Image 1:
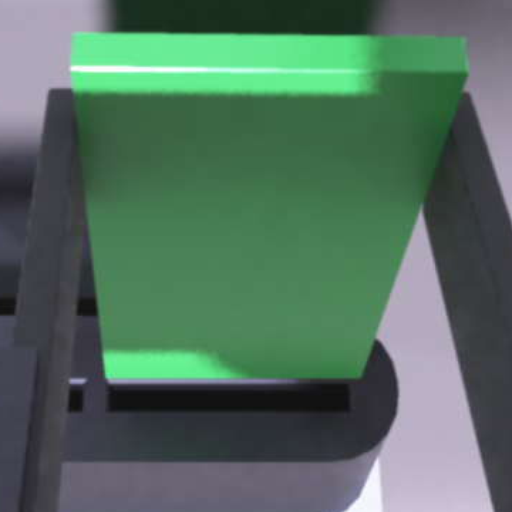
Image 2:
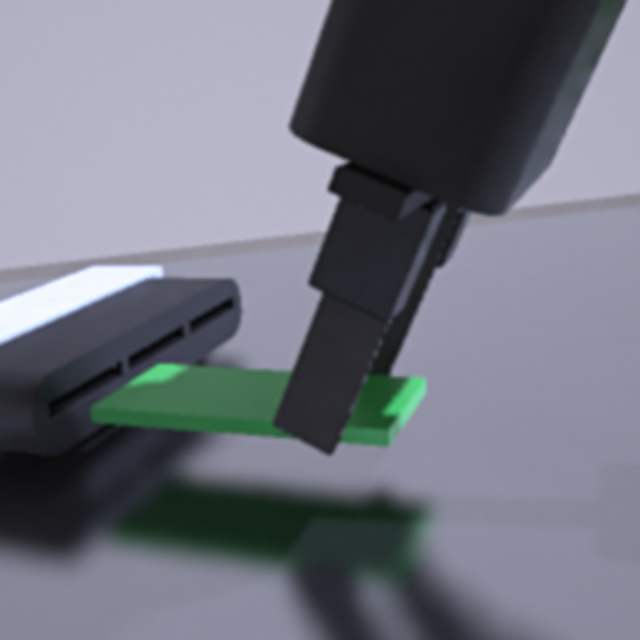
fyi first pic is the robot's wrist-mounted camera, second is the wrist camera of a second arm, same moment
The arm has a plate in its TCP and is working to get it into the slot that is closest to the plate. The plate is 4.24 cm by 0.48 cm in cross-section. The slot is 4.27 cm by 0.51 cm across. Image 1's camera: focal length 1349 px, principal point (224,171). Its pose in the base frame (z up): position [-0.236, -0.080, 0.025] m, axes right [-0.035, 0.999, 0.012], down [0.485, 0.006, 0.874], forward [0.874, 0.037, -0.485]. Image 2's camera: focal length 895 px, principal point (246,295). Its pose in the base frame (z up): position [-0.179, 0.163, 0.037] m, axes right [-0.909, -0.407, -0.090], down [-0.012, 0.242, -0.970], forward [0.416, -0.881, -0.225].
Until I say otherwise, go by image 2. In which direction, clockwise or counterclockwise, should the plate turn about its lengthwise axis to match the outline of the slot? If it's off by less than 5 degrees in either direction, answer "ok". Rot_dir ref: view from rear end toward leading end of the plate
ok
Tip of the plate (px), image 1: (233,365)
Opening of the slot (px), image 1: (230,395)
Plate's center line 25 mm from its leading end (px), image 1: (240,305)
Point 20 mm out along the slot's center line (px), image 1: (234,354)
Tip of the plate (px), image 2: (127,391)
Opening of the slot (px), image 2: (88,388)
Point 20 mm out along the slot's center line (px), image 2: (140,392)
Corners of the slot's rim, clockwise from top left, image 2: (48,403), (121,361), (123,375), (51,419)
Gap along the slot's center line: 15.1 mm
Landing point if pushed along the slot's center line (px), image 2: (88,388)
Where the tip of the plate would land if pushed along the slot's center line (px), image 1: (229,395)
